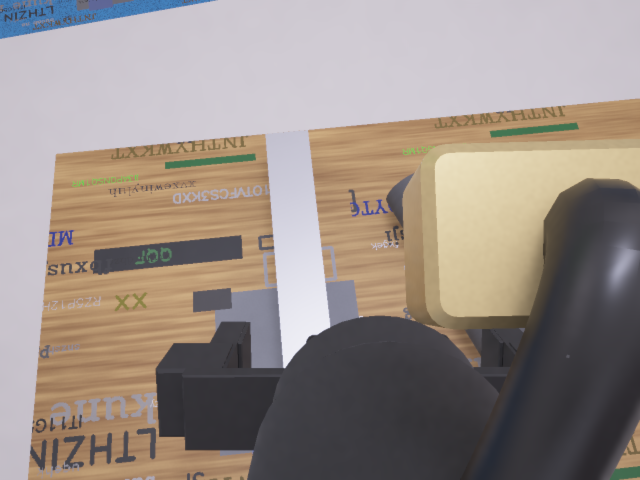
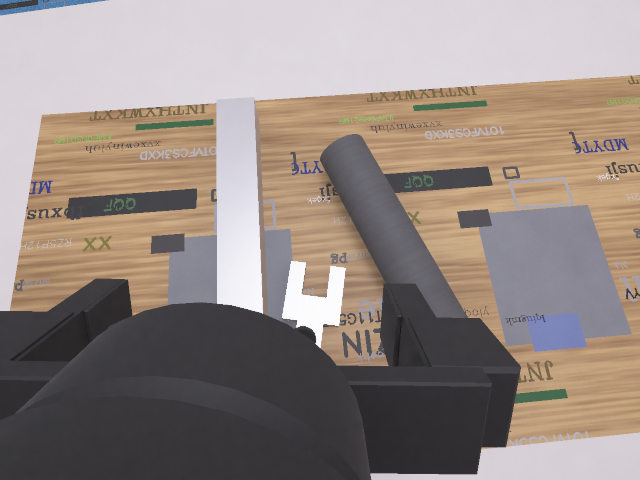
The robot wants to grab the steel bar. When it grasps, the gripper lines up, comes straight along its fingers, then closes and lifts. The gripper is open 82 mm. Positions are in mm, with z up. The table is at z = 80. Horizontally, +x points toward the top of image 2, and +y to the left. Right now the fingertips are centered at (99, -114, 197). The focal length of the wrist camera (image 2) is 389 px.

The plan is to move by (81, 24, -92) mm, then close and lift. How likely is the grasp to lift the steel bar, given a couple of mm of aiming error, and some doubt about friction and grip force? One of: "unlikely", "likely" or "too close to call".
likely

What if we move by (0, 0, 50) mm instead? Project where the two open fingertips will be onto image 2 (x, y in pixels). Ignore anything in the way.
(23, 267) and (420, 273)

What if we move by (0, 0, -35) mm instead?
(169, 320) and (367, 323)

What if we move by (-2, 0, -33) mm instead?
(167, 324) and (368, 327)

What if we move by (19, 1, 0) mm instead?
(136, 251) and (375, 255)

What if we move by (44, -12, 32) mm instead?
(150, 135) and (434, 140)

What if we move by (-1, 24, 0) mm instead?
(58, 309) and (309, 313)

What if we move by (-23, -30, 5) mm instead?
(212, 380) and (486, 384)
